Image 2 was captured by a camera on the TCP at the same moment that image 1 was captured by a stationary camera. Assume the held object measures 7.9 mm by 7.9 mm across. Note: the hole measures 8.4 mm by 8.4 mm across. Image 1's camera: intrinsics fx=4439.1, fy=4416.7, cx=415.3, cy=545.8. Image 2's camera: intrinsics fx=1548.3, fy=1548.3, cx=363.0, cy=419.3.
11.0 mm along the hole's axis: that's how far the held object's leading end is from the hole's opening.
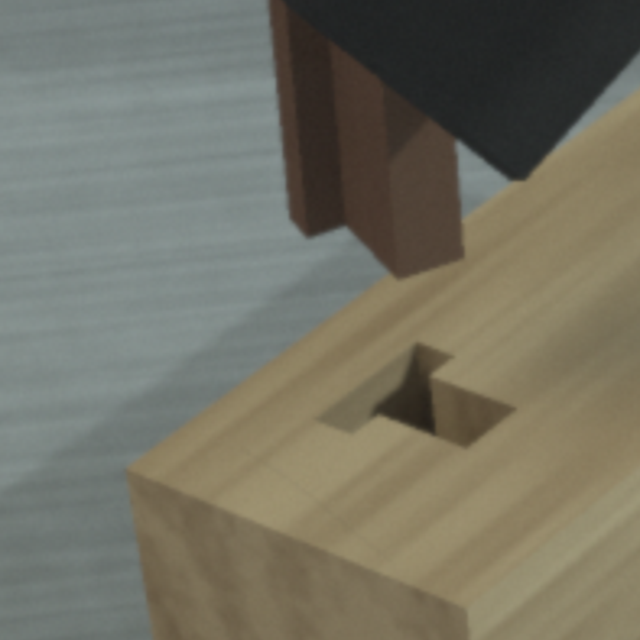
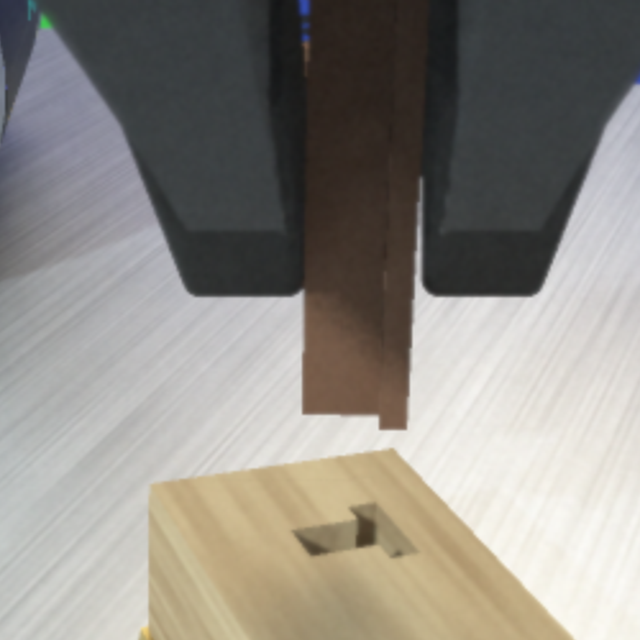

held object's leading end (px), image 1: (395, 232)
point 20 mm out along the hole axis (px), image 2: (366, 300)
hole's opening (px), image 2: (350, 534)
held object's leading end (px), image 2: (354, 404)
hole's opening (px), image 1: (428, 404)
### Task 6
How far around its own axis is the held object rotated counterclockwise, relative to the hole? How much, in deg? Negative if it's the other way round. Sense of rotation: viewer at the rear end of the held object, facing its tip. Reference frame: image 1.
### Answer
-24
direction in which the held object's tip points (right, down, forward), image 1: [0.06, 0.79, 0.61]
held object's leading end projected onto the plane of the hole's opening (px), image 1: (415, 413)
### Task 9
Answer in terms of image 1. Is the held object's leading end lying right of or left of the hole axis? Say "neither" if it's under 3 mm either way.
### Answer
neither
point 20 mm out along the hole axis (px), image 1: (390, 68)
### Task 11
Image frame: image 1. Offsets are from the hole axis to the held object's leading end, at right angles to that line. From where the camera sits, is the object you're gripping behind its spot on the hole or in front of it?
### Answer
In front
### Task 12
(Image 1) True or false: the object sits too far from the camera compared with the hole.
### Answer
False
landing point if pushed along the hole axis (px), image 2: (345, 528)
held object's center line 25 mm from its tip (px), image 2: (365, 82)
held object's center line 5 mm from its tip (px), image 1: (388, 147)
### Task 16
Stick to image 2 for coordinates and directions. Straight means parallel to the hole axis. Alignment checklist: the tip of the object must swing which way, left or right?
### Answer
left
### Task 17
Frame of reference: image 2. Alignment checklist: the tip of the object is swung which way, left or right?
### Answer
right
